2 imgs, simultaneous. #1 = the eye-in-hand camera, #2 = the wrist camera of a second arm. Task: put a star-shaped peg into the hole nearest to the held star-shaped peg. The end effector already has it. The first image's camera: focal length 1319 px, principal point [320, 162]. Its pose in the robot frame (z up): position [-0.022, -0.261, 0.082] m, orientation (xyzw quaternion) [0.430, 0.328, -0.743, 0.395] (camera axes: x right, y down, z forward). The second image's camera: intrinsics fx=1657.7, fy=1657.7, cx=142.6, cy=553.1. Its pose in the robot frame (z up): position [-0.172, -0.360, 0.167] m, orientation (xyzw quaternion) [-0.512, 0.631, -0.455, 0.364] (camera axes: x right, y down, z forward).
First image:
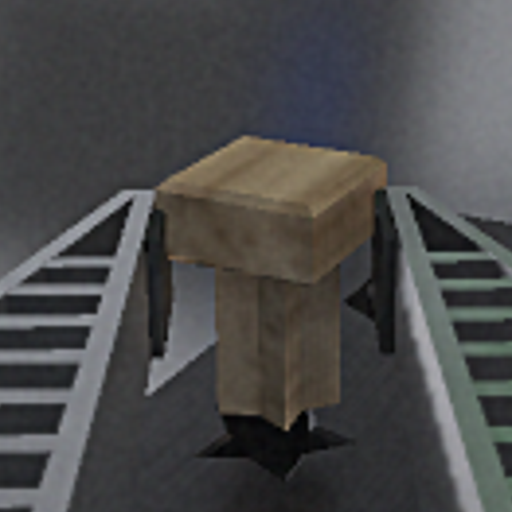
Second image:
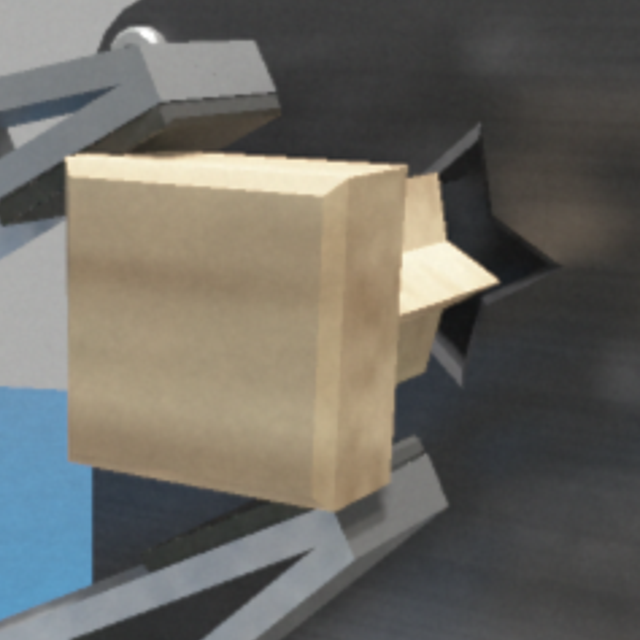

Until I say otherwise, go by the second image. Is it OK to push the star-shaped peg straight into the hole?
Yes. It's lined up and straight, so slide it straight in.
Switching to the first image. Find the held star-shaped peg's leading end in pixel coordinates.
[276, 398]
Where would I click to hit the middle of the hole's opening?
[272, 435]
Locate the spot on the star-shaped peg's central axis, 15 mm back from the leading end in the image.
[275, 285]
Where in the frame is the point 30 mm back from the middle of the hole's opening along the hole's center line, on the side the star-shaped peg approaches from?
[270, 207]
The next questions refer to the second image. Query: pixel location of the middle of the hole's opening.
[431, 254]
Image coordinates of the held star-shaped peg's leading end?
[401, 271]
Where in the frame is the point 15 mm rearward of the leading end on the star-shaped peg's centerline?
[304, 299]
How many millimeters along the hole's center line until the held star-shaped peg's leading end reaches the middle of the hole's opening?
5.3 mm
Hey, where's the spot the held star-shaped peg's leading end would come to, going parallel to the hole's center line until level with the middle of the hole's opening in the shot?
[431, 262]
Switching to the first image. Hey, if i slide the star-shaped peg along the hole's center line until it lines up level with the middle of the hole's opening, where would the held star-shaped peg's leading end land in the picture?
[277, 436]
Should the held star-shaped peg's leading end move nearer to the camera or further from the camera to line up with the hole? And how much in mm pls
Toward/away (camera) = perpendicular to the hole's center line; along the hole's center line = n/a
0.3 mm further
